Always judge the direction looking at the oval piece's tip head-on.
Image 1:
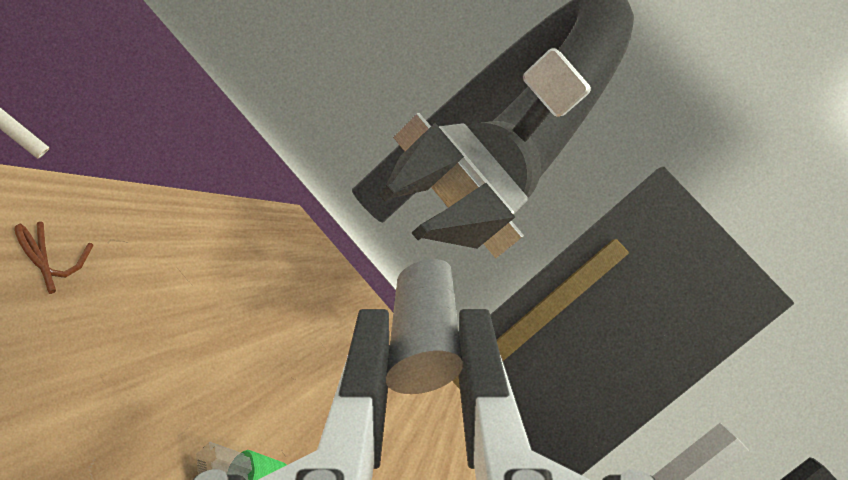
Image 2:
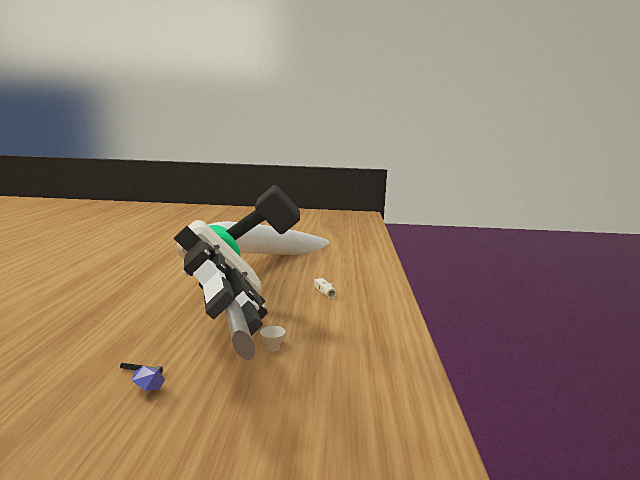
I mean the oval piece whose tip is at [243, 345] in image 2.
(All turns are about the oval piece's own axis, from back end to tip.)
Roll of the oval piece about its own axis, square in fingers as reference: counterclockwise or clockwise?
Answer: Clockwise

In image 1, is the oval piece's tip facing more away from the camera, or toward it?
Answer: Away
